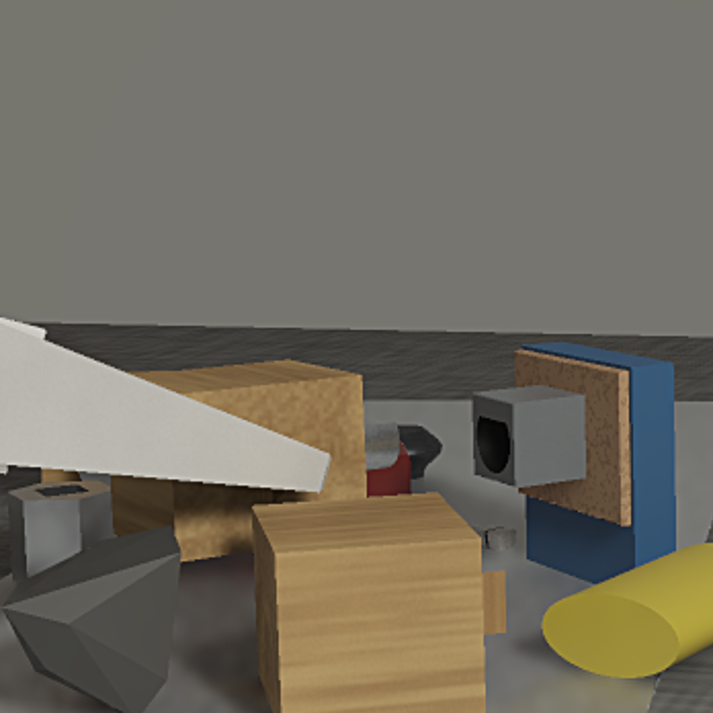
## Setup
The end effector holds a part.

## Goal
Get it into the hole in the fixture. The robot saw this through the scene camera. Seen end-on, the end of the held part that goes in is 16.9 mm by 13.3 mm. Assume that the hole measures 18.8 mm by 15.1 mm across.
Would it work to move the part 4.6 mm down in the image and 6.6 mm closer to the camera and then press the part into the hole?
Yes. It's already straight, so go ahead.

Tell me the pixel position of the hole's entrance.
(493, 439)

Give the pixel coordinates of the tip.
(386, 436)

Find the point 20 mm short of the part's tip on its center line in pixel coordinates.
(319, 444)

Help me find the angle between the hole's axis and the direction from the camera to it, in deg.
61 degrees

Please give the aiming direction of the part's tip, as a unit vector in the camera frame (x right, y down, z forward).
[0.85, -0.08, 0.52]

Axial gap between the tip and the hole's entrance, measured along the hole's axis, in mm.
29.3 mm

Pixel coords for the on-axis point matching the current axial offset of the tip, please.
(399, 451)

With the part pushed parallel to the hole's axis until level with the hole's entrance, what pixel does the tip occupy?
(479, 424)
